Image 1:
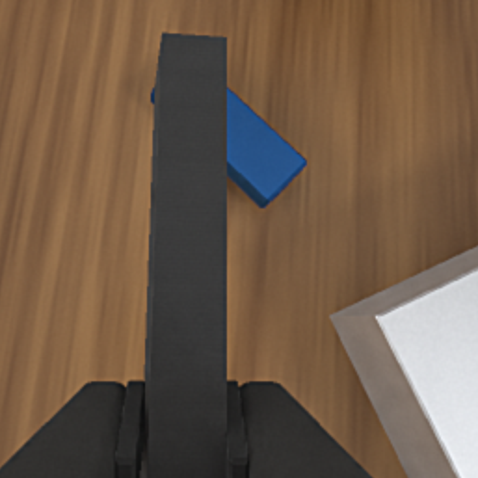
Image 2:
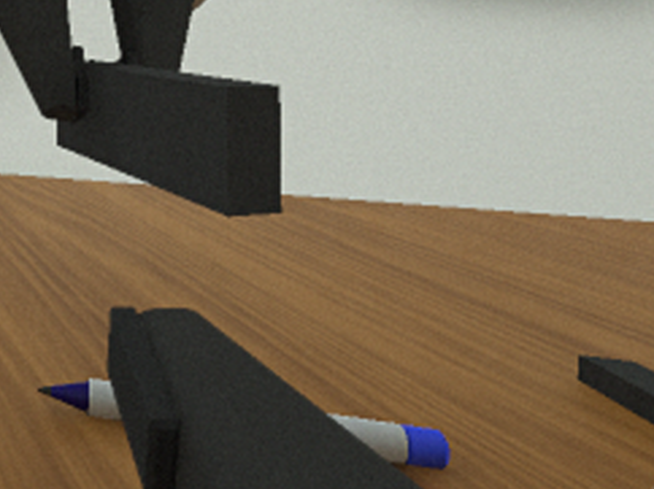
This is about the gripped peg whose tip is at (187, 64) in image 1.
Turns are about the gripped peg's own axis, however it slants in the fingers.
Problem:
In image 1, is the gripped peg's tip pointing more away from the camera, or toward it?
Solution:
away
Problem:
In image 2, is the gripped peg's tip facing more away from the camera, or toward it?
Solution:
toward
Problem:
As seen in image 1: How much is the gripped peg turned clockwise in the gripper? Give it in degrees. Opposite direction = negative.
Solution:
6
